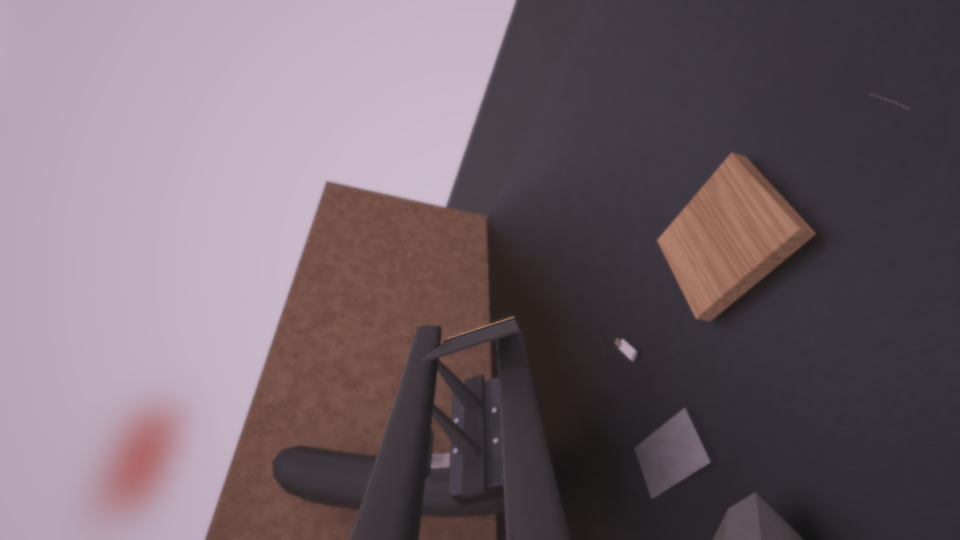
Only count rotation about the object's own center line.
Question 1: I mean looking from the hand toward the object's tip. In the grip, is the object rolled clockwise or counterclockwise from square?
Counterclockwise
